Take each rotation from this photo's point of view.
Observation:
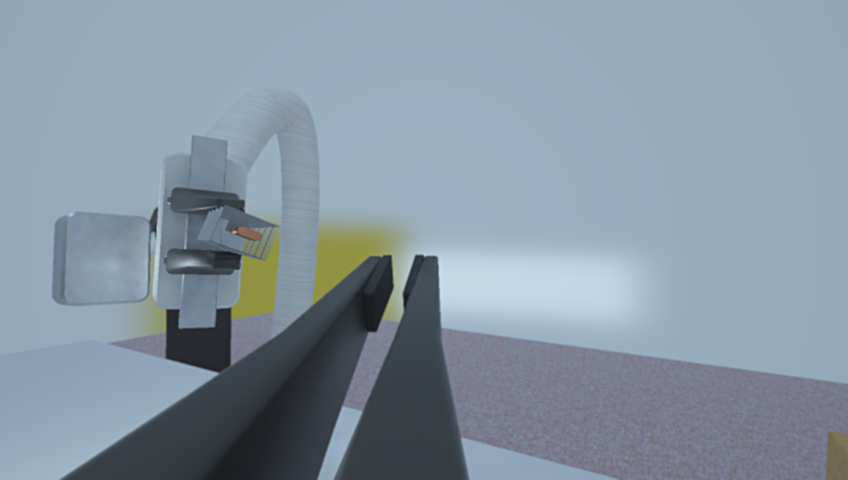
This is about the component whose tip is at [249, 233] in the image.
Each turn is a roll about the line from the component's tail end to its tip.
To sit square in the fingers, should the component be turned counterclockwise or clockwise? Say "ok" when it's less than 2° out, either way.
counterclockwise
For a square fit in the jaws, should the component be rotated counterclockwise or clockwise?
counterclockwise
